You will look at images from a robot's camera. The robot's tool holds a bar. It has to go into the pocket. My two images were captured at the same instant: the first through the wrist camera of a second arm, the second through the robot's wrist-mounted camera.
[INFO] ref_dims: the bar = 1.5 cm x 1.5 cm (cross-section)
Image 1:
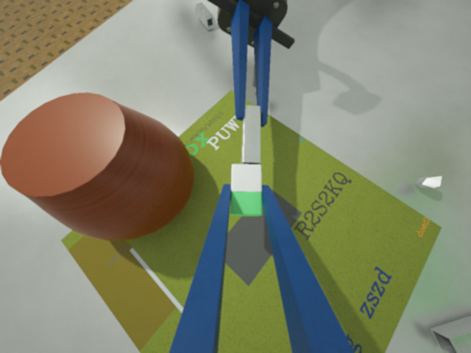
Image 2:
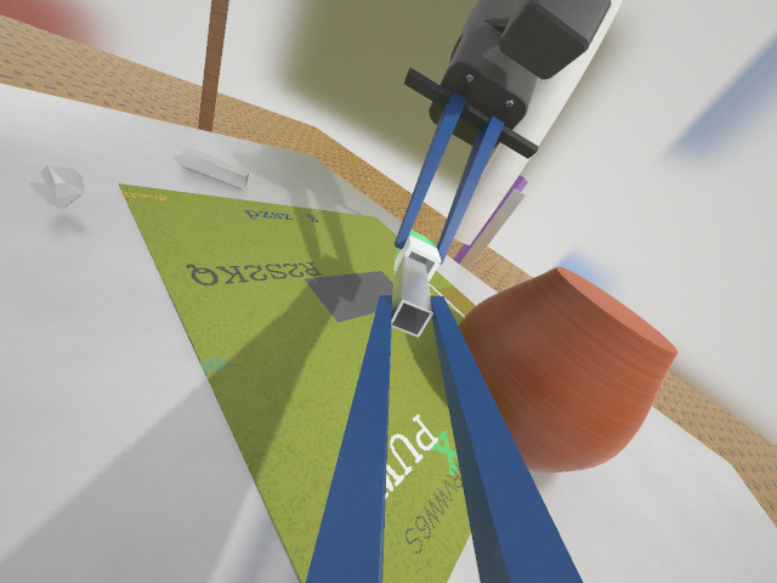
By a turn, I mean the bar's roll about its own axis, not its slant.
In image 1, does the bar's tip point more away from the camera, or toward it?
Toward
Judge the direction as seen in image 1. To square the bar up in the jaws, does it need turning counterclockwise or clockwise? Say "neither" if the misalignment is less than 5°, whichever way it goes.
Clockwise
